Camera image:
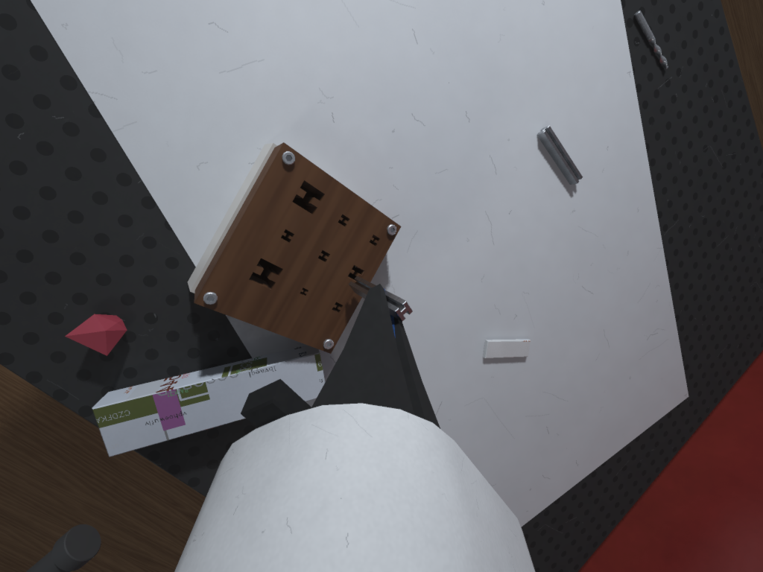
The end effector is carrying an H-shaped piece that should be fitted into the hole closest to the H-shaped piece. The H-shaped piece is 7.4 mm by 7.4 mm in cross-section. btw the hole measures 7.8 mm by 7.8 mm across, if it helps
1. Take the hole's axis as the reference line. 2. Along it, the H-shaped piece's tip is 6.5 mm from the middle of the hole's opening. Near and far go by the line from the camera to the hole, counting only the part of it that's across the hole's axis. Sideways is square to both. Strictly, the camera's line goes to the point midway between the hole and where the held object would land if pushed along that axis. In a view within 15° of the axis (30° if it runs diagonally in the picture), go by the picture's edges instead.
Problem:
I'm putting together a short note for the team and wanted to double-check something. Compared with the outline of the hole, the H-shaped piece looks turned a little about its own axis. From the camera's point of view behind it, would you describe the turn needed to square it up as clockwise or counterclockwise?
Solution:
Counterclockwise
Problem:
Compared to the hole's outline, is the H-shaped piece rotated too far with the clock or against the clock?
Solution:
with
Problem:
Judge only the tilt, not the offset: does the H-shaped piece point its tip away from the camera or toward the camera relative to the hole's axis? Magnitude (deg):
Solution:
Toward, 2 deg
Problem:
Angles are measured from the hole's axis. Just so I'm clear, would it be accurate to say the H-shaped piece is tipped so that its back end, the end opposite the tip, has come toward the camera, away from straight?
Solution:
No
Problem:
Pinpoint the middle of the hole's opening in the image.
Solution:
(356, 273)
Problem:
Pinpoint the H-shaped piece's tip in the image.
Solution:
(355, 284)
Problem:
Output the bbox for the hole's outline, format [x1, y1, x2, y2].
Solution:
[348, 265, 363, 281]
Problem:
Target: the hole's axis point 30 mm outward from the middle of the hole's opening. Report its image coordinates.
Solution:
(378, 285)
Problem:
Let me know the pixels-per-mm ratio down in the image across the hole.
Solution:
1.6
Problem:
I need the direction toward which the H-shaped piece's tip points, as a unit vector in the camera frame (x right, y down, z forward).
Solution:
[-0.50, -0.25, 0.83]
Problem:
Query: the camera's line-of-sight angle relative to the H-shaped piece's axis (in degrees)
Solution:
29 deg
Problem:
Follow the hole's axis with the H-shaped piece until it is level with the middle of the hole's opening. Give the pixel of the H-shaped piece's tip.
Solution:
(351, 281)
